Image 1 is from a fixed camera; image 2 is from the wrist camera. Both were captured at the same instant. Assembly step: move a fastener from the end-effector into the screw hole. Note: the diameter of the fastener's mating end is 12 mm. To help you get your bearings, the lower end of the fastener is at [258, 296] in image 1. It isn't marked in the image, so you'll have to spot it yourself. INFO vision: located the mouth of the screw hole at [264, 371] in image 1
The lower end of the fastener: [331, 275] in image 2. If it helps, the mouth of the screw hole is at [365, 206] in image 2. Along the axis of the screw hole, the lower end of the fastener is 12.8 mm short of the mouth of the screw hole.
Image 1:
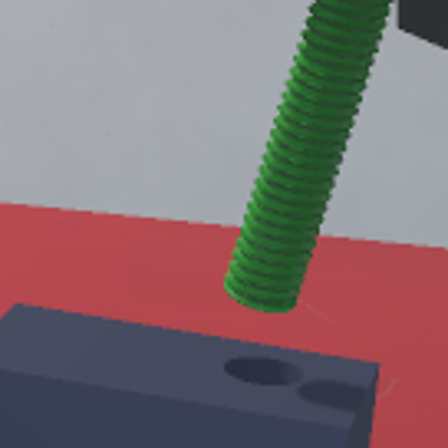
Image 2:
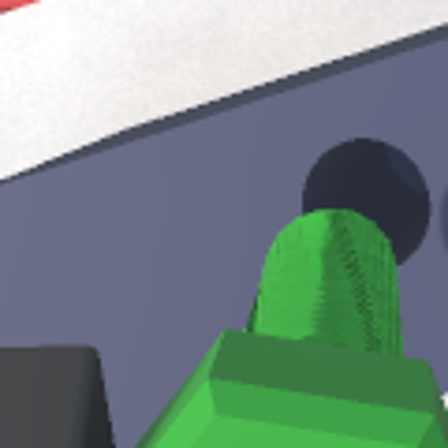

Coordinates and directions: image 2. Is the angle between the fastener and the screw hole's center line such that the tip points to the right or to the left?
left
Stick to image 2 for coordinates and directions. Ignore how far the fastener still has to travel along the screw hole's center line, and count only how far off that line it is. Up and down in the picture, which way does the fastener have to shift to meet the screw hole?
Up
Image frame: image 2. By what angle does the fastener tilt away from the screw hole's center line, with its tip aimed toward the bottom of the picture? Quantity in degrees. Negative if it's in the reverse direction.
+1
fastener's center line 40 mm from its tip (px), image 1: [334, 57]
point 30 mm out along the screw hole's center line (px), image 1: [285, 185]
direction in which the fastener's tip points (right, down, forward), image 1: [-0.29, 0.92, 0.27]
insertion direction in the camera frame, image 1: [-0.11, 0.97, 0.20]
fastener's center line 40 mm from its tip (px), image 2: [314, 411]
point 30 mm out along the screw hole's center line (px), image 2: [289, 276]
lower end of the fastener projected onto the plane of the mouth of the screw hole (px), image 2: [360, 245]
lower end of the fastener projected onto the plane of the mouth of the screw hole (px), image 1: [249, 376]
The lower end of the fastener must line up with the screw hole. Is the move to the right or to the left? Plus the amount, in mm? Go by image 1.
right, 2.1 mm
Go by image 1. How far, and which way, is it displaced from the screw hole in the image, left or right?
2.1 mm left
